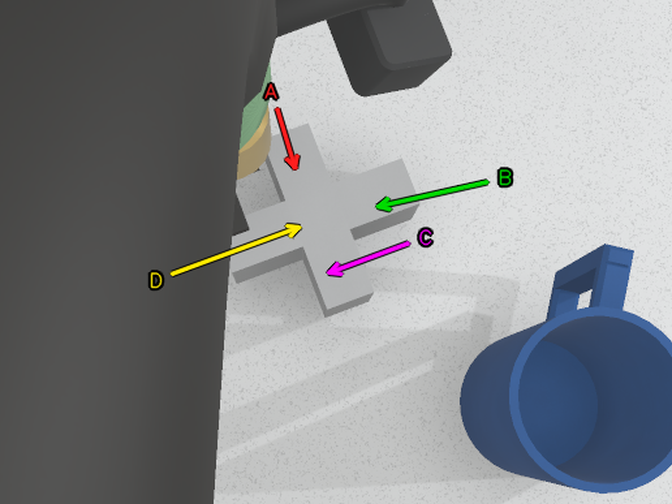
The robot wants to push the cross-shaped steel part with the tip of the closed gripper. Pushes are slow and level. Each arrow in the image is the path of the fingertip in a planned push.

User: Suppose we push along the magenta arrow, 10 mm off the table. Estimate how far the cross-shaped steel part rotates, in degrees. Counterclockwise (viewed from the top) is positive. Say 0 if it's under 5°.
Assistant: -18

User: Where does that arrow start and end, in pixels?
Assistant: From (407, 243) to (329, 272)
